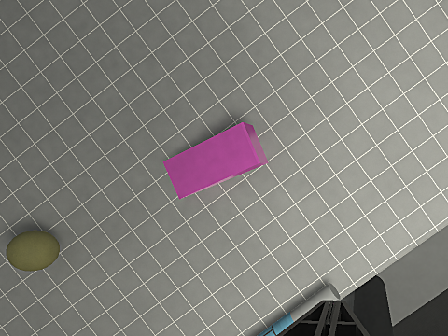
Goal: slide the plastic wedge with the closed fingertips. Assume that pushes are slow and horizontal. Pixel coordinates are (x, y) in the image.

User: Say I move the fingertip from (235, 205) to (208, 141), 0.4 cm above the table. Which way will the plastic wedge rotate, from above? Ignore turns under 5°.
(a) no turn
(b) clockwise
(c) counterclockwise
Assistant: b
